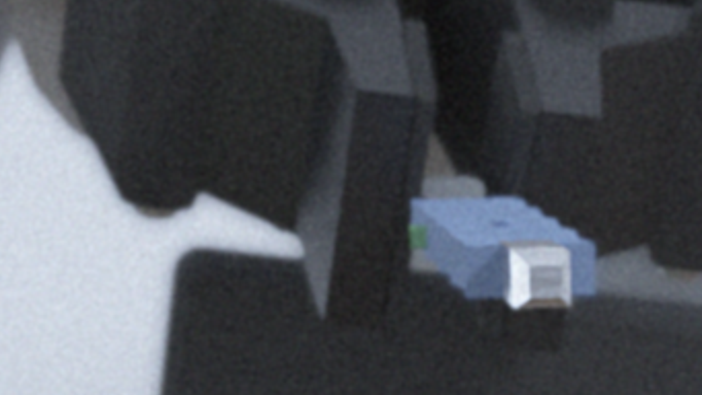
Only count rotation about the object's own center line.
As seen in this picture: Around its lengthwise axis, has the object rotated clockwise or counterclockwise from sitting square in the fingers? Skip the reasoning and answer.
Counterclockwise
